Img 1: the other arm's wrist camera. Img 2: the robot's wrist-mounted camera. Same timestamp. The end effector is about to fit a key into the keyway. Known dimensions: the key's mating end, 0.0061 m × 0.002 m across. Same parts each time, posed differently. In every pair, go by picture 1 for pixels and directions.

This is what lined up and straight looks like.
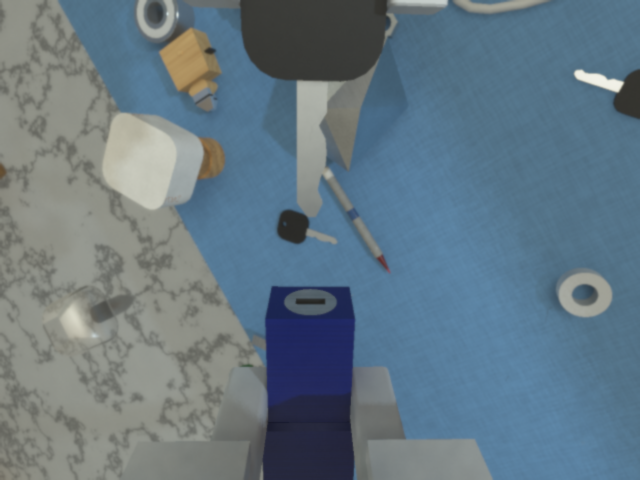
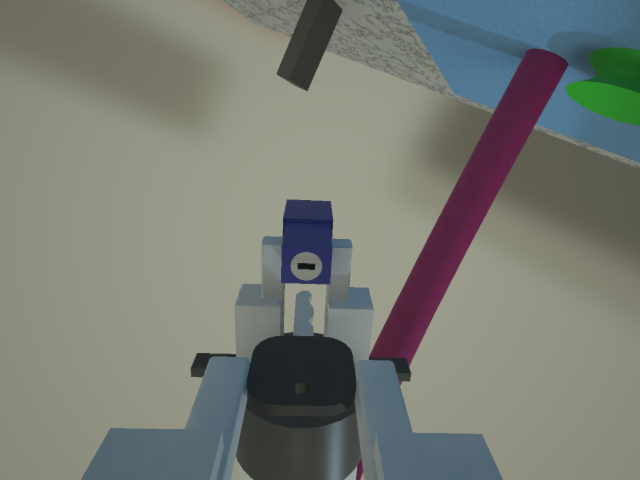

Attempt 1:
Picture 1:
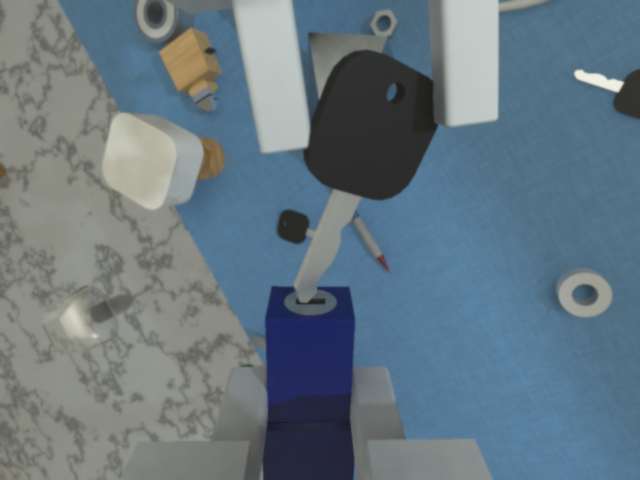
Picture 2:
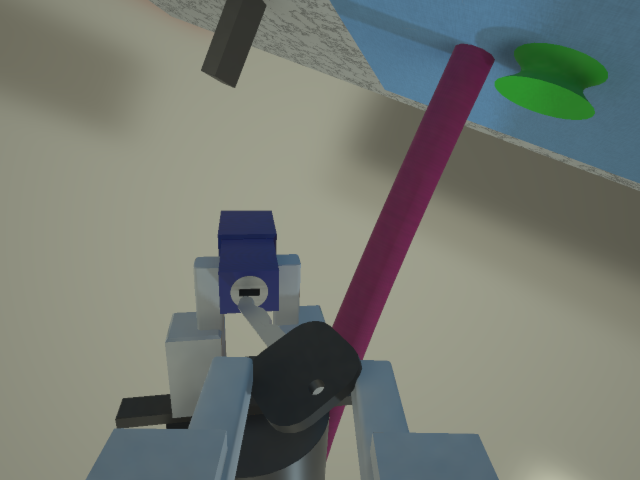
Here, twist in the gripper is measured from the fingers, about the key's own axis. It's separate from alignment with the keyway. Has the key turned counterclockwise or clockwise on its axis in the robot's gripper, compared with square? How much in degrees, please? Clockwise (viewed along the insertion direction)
Counterclockwise, 25°
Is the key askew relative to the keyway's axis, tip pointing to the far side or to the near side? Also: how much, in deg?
0°
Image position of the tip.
(301, 299)
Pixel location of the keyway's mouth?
(310, 301)
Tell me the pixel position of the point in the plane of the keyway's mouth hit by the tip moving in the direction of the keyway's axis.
(301, 305)

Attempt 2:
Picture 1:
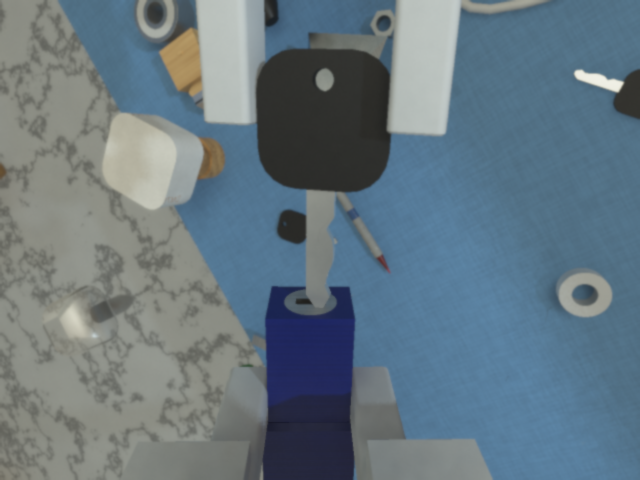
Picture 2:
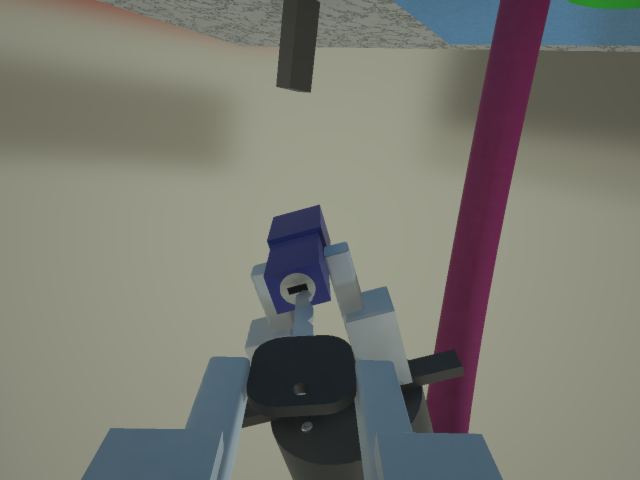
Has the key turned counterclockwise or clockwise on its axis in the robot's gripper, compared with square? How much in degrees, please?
Counterclockwise, 5°
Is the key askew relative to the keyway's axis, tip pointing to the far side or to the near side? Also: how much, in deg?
0°
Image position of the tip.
(319, 305)
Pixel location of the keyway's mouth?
(310, 301)
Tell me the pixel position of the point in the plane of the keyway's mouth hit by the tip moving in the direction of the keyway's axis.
(319, 306)

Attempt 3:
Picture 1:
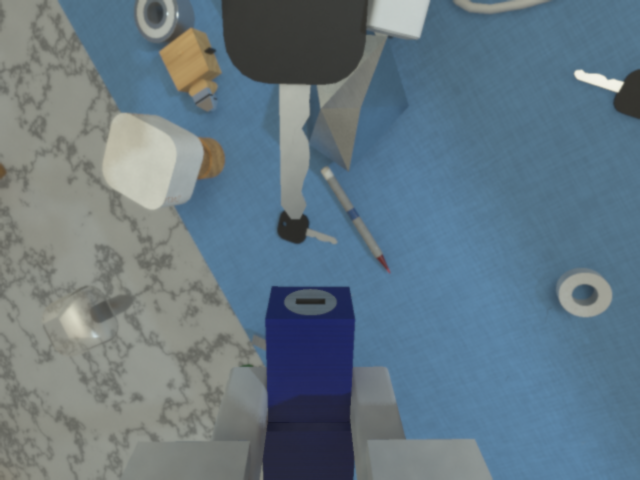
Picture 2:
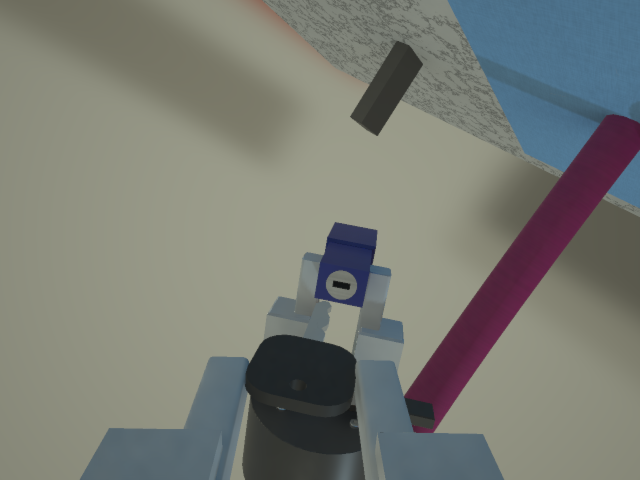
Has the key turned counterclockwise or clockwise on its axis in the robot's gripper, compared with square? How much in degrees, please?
Clockwise, 6°
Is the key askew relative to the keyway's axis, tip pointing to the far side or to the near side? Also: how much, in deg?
0°
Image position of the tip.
(295, 217)
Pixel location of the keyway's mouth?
(310, 301)
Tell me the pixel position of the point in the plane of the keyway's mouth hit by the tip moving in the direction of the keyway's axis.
(295, 300)

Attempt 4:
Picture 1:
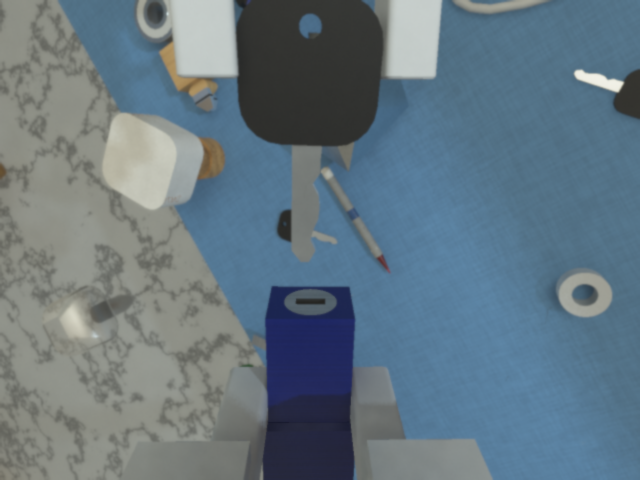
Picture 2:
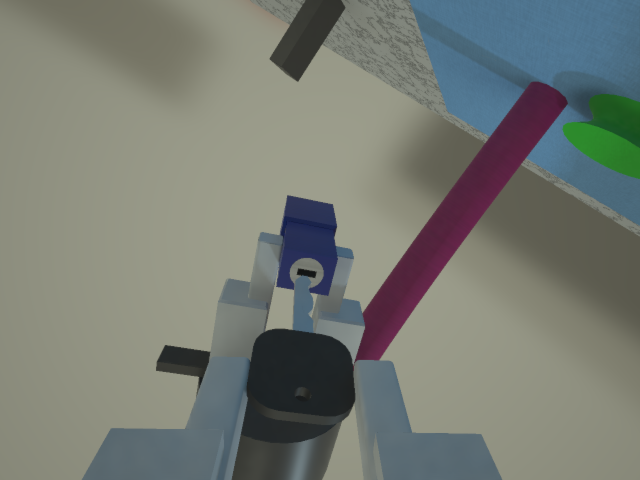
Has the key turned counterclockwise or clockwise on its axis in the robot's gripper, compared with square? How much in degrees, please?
Clockwise, 10°
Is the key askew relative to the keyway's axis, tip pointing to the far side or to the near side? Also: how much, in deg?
Far side, 8°
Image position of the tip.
(304, 259)
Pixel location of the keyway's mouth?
(310, 301)
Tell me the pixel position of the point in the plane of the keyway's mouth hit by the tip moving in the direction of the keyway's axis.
(304, 295)
